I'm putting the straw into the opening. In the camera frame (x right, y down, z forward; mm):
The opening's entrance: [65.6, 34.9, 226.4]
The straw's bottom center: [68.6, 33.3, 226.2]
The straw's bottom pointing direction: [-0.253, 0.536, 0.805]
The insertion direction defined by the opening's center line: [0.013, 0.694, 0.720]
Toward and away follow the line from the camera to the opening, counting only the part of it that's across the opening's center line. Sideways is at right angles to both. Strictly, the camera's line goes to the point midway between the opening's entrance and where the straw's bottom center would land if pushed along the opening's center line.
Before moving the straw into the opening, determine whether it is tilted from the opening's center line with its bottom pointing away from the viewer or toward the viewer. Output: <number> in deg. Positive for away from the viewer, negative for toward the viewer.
2
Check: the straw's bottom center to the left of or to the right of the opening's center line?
Right
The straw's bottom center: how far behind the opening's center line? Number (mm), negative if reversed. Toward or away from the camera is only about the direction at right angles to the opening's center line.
2.2
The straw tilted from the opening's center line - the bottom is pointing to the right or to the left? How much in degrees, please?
18° left
